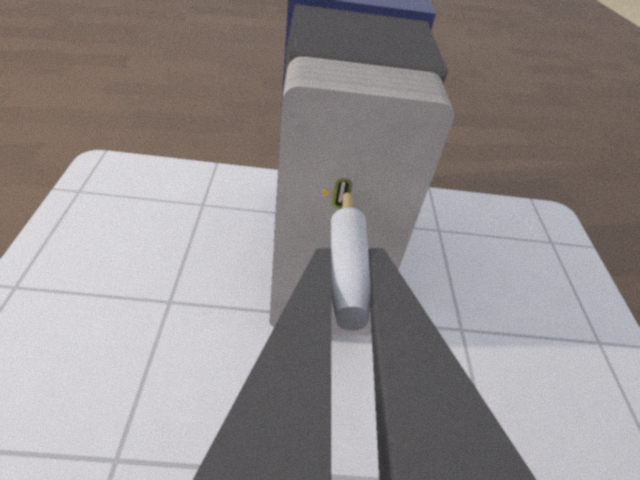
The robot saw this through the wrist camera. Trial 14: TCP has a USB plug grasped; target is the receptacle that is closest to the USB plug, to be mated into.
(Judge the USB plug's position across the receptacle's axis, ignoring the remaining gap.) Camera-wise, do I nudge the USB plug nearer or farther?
nearer
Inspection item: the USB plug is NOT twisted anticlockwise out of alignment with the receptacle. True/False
False
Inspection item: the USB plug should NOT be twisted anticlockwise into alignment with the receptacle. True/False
True
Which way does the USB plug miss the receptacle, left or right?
right
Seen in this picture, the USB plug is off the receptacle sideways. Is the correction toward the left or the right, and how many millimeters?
Toward the left, 1 mm
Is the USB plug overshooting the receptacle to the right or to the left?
right
